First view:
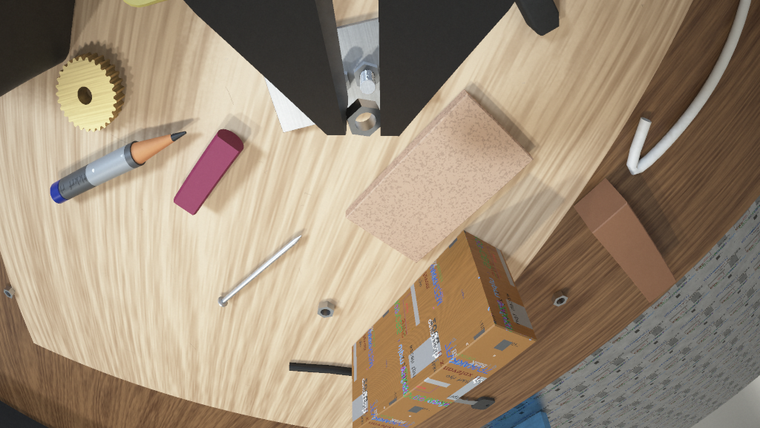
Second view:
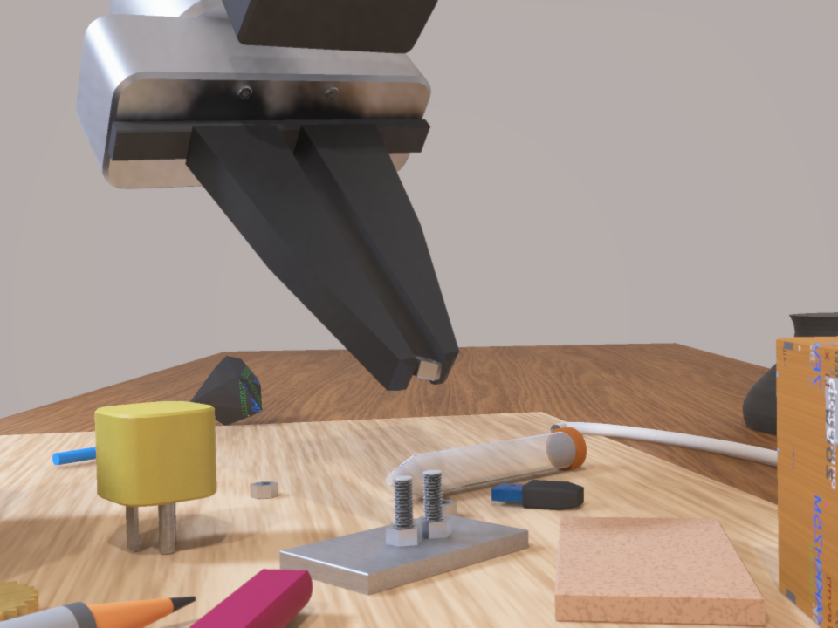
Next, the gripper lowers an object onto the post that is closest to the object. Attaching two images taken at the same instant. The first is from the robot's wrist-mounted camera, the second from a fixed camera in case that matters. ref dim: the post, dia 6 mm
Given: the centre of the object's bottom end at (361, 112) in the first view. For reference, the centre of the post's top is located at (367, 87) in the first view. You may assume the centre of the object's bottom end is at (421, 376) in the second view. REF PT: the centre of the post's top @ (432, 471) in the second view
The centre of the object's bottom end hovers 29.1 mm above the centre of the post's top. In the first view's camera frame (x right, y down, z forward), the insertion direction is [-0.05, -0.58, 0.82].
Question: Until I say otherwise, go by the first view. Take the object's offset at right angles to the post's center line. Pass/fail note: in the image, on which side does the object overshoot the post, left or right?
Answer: Left

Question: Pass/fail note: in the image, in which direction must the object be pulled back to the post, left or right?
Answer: Right

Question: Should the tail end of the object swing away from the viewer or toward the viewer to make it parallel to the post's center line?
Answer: Toward

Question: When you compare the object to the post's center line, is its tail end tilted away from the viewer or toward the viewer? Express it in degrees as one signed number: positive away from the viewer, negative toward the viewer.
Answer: 11

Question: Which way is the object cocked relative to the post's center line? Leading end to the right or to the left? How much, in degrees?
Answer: Left, 12 deg

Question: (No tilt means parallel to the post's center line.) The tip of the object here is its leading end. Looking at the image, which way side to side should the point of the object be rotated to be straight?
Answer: Right
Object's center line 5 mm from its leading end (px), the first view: (365, 121)
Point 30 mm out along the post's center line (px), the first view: (370, 116)
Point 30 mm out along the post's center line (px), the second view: (430, 372)
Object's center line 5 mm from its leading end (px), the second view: (425, 360)
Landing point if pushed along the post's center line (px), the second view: (423, 472)
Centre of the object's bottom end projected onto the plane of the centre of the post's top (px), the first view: (361, 85)
